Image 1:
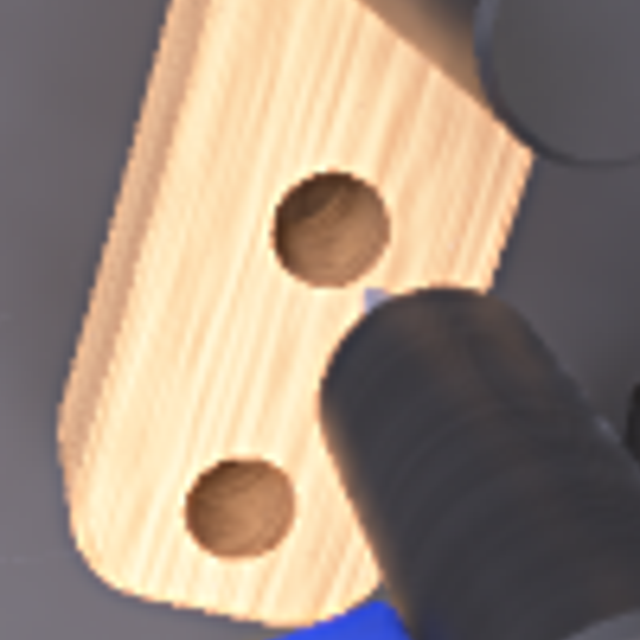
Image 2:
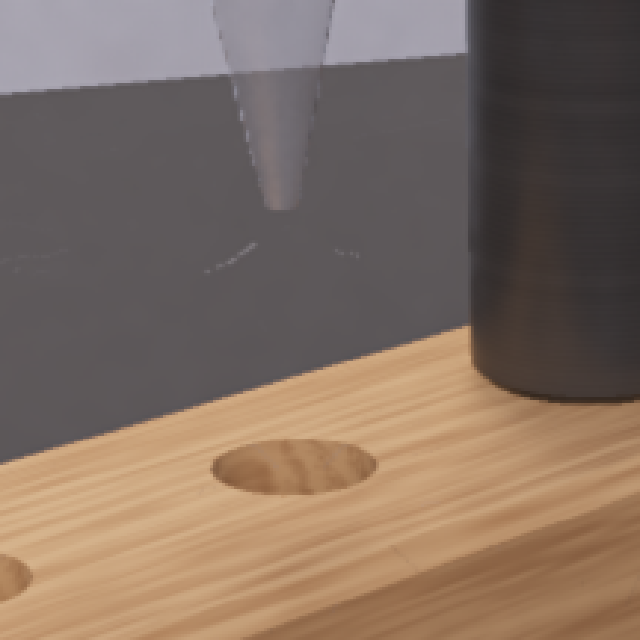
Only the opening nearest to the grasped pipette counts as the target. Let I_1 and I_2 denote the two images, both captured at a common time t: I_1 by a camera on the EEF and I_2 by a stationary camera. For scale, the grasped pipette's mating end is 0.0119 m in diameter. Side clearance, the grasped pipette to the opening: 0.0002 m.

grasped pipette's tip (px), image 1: (373, 298)
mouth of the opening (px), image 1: (330, 230)
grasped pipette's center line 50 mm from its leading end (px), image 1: (529, 560)
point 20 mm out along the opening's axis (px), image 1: (375, 298)
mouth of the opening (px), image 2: (294, 466)
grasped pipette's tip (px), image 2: (282, 206)
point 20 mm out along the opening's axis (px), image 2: (284, 203)
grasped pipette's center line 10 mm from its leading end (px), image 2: (275, 67)
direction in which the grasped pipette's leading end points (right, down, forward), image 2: [-0.01, 0.91, 0.41]
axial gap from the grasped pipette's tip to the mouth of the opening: 19.8 mm
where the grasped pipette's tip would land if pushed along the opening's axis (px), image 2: (292, 466)
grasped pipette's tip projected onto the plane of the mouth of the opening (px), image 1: (329, 231)
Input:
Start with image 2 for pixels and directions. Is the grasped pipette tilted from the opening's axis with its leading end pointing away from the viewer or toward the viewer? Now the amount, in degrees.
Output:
toward, 0.1°
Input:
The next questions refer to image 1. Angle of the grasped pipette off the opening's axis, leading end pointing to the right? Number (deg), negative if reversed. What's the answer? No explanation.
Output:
0.4
